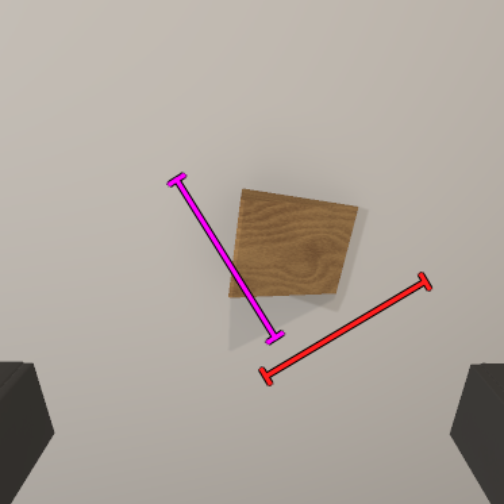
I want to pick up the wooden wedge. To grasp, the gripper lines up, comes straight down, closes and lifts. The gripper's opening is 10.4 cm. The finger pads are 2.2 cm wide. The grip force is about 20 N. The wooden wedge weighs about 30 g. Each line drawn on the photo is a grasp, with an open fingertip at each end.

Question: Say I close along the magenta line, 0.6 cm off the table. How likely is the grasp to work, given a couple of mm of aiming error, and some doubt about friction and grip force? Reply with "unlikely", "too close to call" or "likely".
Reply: unlikely
